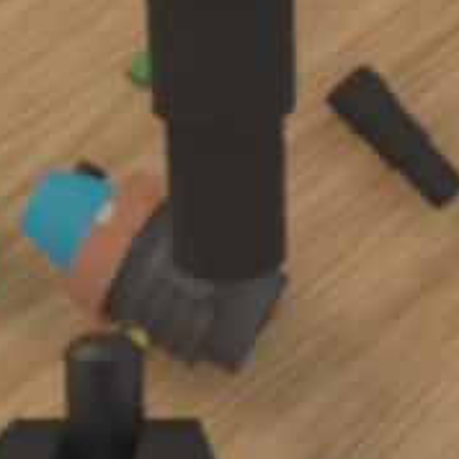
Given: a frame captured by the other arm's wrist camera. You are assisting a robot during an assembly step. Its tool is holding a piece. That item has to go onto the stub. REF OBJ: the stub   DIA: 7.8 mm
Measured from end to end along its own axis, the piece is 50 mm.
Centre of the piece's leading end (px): (229, 258)
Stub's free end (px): (103, 338)
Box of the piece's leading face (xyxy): [171, 234, 286, 283]
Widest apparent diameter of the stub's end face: 57 px
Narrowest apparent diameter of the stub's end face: 15 px
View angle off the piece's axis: 65 degrees
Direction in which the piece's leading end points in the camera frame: [0.02, 0.91, 0.42]
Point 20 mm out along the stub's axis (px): (98, 134)
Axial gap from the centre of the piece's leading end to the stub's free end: 1.6 mm
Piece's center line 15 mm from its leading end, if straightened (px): (228, 132)
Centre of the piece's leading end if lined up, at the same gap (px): (103, 322)
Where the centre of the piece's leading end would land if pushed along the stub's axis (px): (229, 271)
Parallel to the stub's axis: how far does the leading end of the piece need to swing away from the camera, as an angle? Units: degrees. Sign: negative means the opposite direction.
-13
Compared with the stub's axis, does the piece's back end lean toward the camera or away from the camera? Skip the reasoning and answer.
Toward
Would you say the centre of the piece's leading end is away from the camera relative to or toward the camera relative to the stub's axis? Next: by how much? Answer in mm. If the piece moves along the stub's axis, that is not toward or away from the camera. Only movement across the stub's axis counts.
Away, 29.0 mm
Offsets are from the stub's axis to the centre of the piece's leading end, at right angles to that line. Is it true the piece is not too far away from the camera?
No
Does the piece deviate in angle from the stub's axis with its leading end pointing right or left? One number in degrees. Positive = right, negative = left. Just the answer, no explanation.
2
